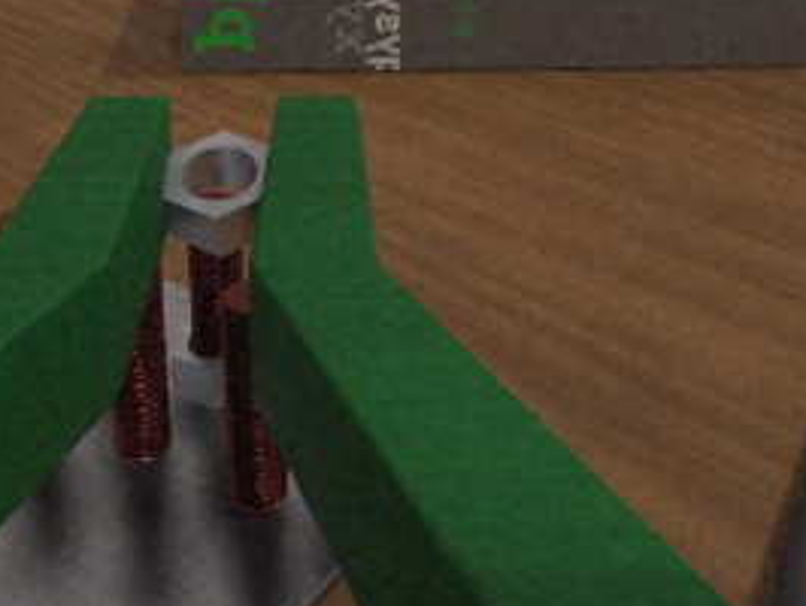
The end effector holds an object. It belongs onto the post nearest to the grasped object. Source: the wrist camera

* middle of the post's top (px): (251, 295)
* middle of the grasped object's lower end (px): (225, 213)

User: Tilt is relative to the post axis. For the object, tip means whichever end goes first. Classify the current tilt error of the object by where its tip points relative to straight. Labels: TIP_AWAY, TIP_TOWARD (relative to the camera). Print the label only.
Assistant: TIP_AWAY

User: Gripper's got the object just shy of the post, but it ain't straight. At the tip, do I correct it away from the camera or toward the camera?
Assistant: Toward
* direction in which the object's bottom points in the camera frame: [0.04, 0.79, 0.61]
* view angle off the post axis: 59 deg

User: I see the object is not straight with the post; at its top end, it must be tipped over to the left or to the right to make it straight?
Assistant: It must be tipped to the right.

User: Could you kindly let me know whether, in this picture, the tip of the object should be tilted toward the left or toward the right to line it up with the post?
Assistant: The tip should be tilted toward the left.
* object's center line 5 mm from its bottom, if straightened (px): (223, 163)
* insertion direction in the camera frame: [0.00, 0.95, 0.33]
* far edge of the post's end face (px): (250, 279)

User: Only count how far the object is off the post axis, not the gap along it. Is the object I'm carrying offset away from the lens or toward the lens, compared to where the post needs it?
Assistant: It's offset away from the lens.

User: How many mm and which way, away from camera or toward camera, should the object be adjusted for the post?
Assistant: 2.5 mm toward the camera.
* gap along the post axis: 7.3 mm
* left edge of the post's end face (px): (219, 297)
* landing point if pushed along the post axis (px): (228, 283)
